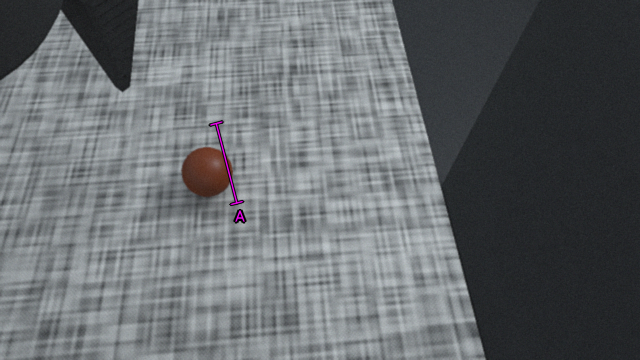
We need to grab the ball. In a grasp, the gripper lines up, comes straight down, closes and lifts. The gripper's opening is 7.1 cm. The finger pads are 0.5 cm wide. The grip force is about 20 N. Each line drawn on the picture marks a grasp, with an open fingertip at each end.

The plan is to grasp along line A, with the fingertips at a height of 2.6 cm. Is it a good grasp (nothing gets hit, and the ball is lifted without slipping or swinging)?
No
